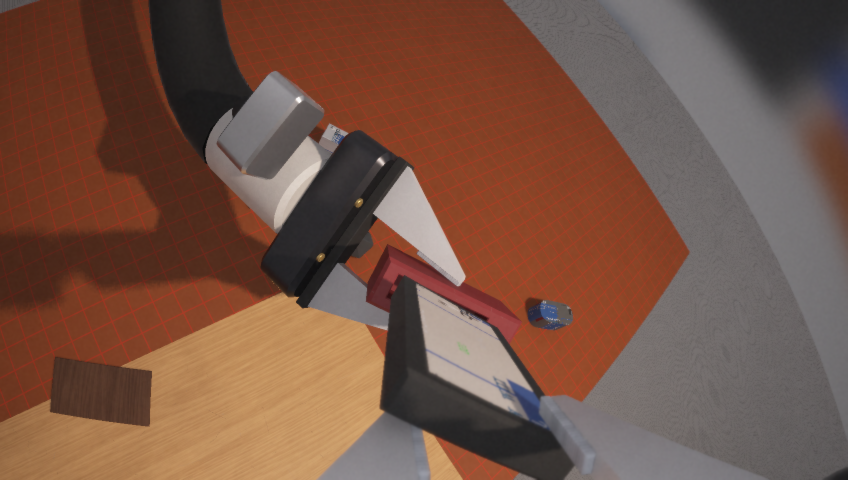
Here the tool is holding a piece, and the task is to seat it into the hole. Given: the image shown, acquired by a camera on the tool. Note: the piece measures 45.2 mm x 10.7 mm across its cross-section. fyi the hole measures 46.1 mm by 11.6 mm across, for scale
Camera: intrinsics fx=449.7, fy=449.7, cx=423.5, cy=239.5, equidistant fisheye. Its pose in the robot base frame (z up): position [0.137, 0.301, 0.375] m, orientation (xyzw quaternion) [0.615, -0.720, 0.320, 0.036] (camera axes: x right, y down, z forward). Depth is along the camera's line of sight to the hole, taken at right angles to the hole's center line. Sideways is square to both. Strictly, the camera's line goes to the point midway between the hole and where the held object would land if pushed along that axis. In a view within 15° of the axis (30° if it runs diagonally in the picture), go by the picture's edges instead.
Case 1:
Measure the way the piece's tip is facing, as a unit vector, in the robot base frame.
[0.44, -0.47, -0.77]

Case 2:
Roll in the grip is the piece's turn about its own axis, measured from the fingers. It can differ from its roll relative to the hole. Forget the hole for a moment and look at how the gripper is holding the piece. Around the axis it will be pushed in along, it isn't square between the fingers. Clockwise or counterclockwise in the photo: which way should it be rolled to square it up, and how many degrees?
counterclockwise, 30 degrees

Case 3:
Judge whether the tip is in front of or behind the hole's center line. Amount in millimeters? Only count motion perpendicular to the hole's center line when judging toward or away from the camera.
In front, 2.3 mm

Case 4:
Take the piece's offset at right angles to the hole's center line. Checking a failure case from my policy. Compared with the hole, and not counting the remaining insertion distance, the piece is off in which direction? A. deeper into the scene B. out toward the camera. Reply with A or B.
B

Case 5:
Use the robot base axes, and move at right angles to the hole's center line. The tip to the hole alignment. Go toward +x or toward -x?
-x

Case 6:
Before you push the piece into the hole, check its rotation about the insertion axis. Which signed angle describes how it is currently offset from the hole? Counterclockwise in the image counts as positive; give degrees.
-3°

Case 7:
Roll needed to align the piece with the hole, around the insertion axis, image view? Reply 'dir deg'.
ccw 3

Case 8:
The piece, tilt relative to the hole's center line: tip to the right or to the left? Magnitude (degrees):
Right, 2 deg

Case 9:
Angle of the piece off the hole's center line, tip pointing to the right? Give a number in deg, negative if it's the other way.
2

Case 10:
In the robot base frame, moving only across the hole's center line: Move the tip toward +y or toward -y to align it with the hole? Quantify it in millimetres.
+y, 0.6 mm

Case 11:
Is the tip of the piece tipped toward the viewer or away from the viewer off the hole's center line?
Away

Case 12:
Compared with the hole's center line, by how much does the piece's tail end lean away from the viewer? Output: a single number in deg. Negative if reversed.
-3

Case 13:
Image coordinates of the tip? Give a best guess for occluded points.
(445, 312)

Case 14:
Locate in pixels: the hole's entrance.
(438, 308)

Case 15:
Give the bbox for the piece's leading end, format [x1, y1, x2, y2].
[395, 278, 493, 344]

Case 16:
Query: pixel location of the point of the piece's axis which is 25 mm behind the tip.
(451, 330)

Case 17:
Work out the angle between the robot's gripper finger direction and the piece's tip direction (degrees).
3 deg

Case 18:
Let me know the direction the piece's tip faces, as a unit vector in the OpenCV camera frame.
[-0.05, -0.10, 0.99]

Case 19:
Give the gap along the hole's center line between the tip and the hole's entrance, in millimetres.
16.0 mm

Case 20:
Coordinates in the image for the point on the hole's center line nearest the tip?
(443, 318)

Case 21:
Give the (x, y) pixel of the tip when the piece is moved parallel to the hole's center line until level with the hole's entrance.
(439, 302)
